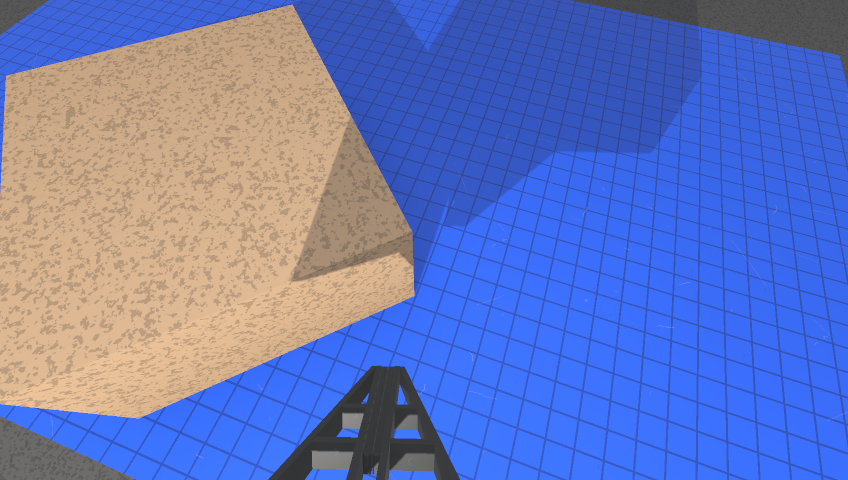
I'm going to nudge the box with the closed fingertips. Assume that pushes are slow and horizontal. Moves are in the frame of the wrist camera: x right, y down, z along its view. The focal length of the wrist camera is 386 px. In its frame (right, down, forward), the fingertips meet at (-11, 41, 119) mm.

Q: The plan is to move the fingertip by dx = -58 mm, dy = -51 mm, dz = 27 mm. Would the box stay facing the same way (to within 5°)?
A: Yes.
